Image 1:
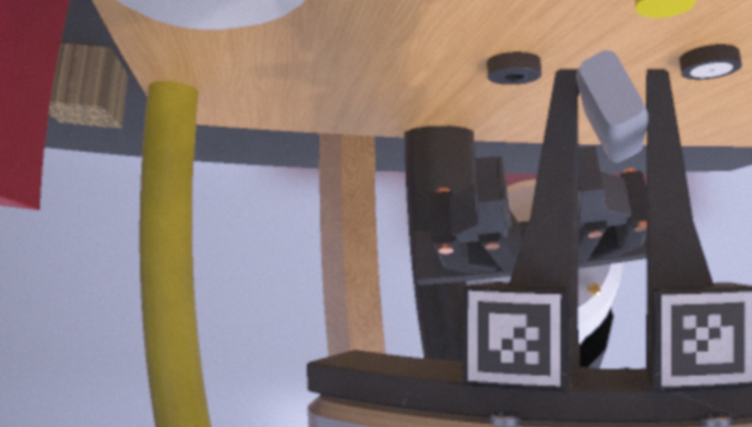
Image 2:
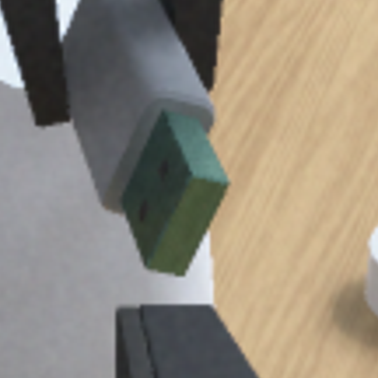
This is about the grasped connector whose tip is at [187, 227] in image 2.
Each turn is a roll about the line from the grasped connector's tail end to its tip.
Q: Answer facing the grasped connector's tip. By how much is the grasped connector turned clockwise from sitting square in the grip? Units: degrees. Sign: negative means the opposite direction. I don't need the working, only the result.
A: 28

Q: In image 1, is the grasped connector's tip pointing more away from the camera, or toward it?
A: Away

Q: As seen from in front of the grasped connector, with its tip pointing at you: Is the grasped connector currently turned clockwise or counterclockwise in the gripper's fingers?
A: Clockwise
